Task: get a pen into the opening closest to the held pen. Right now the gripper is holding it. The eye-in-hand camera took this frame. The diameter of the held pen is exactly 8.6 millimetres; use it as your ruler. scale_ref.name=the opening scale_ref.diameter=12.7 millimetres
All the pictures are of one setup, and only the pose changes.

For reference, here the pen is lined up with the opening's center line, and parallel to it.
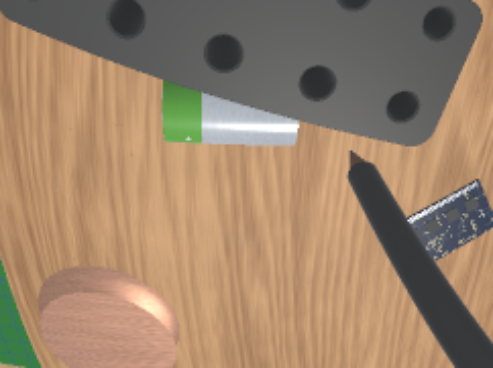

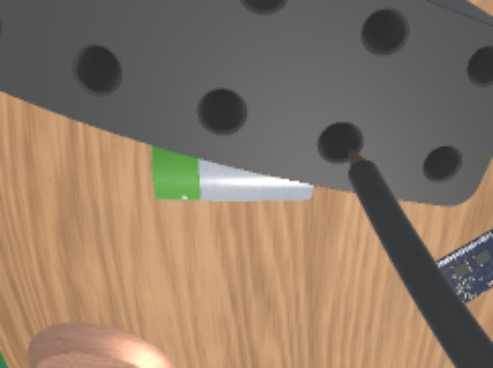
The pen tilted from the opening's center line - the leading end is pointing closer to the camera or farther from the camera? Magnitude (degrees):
0 deg
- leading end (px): [351, 150]
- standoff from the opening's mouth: 5.1 mm

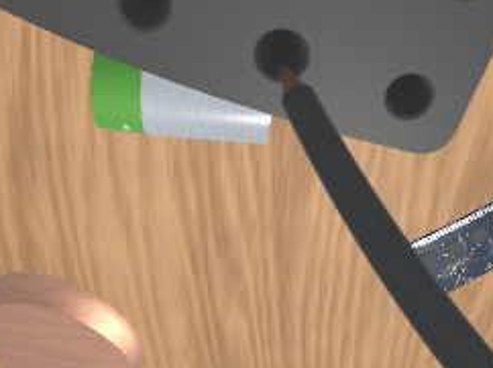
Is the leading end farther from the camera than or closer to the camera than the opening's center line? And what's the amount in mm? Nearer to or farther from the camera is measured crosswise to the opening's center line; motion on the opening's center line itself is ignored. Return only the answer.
2.3 mm farther
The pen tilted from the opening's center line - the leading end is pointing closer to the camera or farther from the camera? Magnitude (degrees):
18 deg closer
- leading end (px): [281, 64]
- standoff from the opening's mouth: 0.3 mm
